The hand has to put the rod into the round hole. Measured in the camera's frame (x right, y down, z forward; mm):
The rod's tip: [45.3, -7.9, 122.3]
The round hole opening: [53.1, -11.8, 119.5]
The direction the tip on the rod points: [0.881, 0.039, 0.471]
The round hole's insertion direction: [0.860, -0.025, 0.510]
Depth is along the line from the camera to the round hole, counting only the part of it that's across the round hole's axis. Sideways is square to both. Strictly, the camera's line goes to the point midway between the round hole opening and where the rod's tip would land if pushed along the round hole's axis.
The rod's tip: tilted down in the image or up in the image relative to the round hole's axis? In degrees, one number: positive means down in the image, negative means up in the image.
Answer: 3
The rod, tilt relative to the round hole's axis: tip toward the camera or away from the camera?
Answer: Toward
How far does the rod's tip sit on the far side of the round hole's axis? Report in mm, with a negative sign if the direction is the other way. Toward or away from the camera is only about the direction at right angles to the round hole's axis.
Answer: 6.0
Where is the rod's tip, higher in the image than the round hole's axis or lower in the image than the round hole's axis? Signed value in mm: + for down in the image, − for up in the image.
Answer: 4.3
